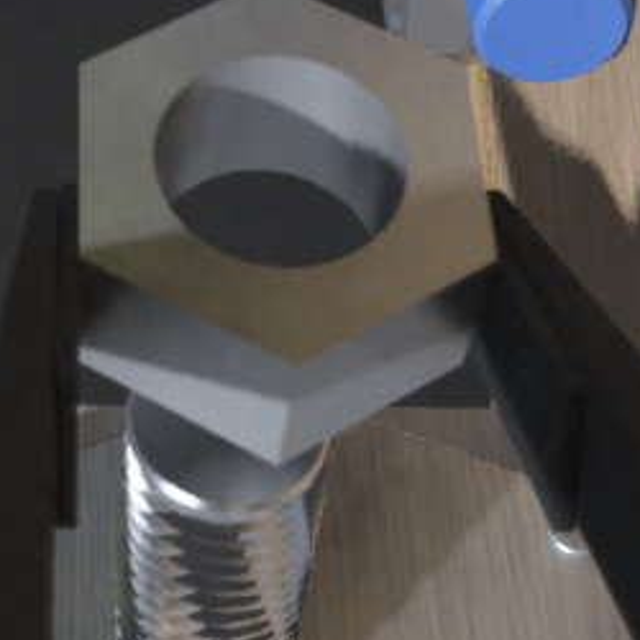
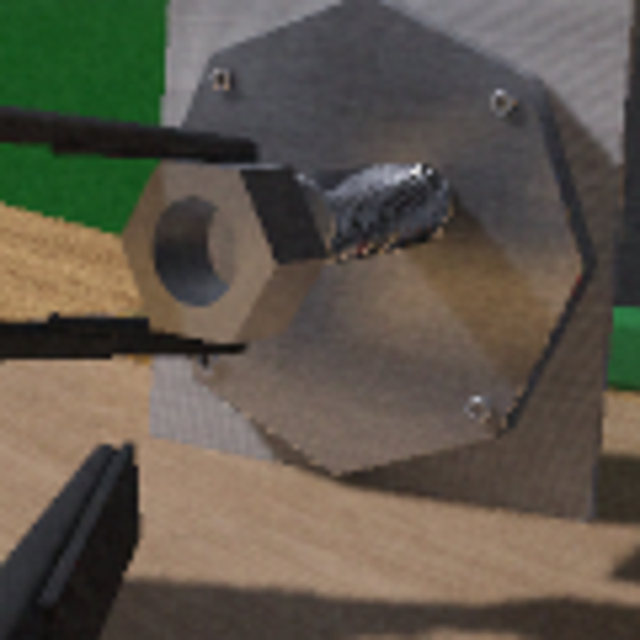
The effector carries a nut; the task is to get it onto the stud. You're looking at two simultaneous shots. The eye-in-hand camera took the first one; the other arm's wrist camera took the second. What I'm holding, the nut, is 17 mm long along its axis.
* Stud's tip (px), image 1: (228, 417)
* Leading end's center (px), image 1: (263, 267)
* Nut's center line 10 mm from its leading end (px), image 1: (273, 205)
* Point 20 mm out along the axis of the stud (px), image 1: (241, 289)
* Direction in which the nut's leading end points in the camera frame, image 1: [0.01, 0.64, 0.77]
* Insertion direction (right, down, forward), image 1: [0.01, 0.72, 0.70]
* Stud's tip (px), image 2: (290, 223)
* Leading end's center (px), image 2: (250, 244)
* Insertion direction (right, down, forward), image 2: [0.43, -0.10, 0.90]
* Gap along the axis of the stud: 20 mm
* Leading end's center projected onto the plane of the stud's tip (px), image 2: (300, 235)
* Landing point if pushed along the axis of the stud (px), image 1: (249, 395)
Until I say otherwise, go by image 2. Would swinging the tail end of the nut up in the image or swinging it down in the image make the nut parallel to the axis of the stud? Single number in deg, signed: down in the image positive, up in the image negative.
1
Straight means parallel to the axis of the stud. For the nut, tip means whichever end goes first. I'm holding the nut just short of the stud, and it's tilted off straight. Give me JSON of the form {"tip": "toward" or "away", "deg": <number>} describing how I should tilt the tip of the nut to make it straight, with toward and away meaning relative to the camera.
{"tip": "away", "deg": 6}
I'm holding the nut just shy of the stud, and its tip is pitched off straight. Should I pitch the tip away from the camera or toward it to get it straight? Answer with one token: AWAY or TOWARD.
AWAY
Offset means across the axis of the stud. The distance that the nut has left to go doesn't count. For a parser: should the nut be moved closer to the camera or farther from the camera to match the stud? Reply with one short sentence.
It should be moved farther from the camera.
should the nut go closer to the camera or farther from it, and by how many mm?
farther from the camera, 2 mm
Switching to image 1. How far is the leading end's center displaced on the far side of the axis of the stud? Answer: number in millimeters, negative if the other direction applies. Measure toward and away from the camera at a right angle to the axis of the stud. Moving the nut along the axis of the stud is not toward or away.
3
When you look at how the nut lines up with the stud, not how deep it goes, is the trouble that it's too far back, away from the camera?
Yes
